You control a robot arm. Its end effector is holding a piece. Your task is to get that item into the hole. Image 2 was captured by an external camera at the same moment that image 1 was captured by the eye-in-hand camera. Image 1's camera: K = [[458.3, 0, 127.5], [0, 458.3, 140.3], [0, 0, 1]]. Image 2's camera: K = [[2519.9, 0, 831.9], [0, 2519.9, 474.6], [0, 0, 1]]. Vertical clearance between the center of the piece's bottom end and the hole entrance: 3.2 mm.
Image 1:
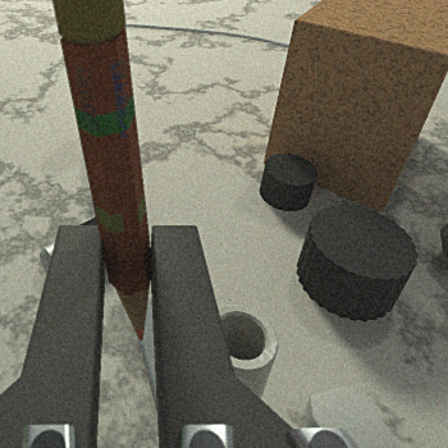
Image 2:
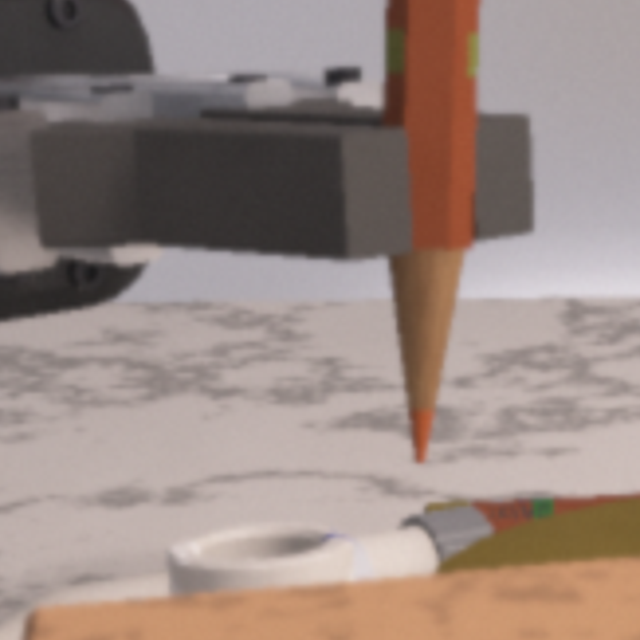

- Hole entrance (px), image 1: (241,335)
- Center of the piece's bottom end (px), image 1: (141,338)
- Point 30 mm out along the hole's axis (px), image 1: (261,254)
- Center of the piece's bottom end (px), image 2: (419,462)
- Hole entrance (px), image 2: (259,542)
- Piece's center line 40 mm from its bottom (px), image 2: (430,86)
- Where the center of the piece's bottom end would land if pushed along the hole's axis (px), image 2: (421,491)
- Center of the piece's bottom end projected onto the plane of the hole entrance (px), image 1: (140,346)
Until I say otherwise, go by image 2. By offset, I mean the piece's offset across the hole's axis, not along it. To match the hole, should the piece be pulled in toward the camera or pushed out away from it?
Pulled in
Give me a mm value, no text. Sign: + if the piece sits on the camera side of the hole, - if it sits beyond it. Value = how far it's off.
-19.0
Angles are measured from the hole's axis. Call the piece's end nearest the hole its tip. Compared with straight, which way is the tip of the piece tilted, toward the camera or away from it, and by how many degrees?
Toward the camera, 4°
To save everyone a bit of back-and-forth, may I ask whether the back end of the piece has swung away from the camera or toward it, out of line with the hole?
Away
